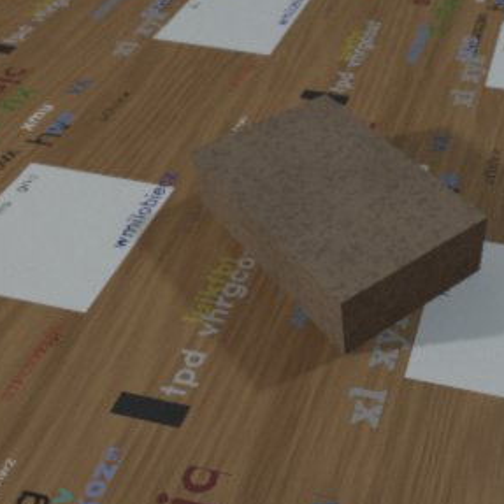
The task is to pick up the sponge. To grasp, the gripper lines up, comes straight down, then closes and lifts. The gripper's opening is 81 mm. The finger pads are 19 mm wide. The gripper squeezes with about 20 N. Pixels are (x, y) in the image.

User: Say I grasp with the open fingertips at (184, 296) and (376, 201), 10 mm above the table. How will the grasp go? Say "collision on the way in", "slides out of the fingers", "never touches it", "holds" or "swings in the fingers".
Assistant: collision on the way in
